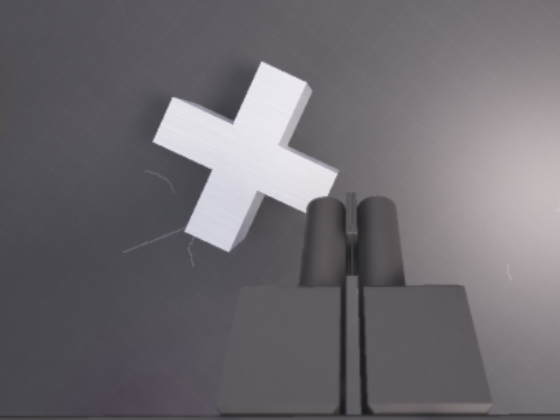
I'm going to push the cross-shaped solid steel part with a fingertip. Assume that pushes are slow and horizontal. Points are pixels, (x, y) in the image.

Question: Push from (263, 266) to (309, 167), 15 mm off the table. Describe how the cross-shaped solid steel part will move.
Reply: It slides, and turns counterclockwise by about 25° (seen from above).
